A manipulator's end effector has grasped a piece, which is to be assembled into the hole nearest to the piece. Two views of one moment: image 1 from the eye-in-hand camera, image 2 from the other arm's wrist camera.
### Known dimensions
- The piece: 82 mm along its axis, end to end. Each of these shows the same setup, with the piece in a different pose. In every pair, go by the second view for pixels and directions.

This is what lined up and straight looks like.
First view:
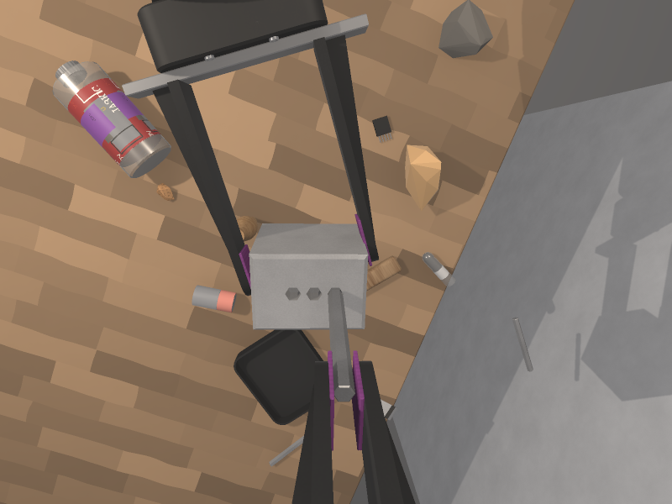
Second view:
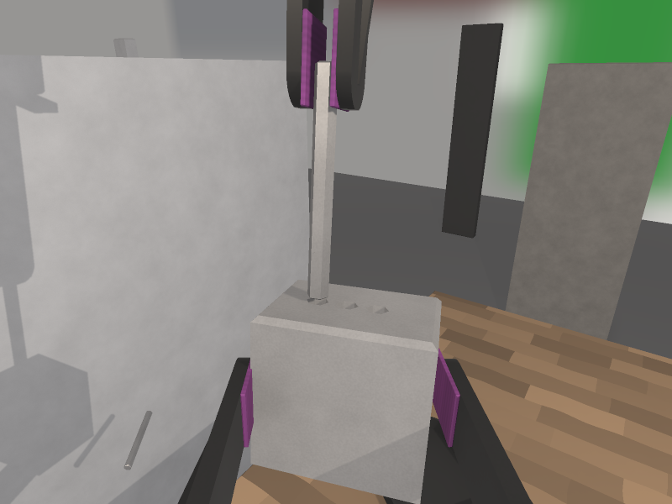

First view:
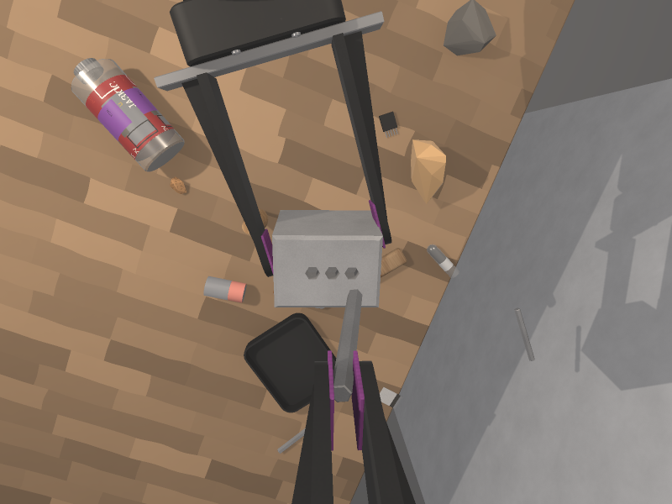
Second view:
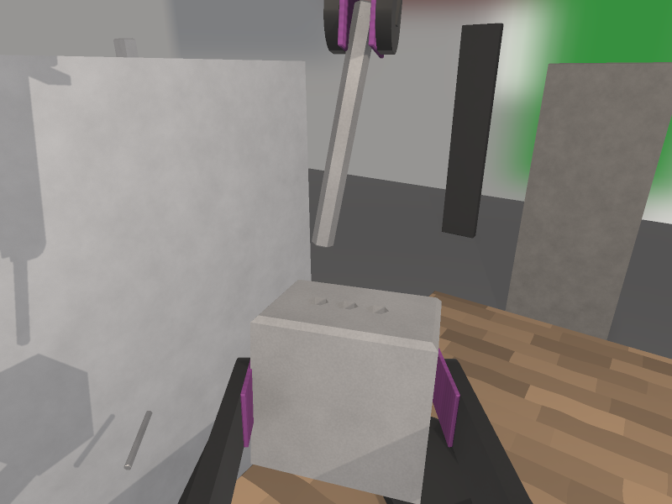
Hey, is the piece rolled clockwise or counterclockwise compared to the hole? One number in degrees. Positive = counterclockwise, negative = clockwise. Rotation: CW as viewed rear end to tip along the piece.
11
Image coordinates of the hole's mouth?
(317, 300)
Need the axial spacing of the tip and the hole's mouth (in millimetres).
21 mm
